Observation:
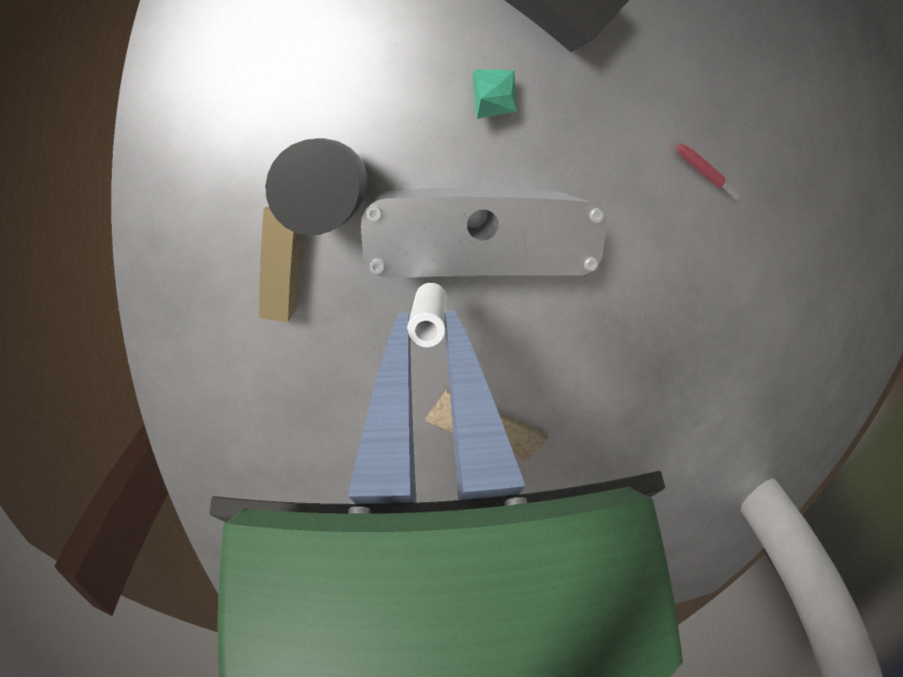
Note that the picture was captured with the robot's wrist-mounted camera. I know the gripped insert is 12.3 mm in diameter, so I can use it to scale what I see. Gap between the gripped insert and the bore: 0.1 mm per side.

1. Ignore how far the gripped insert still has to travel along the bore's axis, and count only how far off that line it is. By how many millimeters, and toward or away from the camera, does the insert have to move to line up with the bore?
20 mm toward the camera.
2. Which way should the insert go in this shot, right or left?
It should go right.
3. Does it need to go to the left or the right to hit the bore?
right
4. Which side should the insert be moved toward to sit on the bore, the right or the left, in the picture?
right
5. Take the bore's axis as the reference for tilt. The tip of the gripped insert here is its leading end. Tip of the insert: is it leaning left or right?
Right.
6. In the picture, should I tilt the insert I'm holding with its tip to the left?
Yes
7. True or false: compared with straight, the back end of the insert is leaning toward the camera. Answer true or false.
true
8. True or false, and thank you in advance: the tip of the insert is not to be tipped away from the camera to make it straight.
True
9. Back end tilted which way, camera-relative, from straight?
Toward the camera.
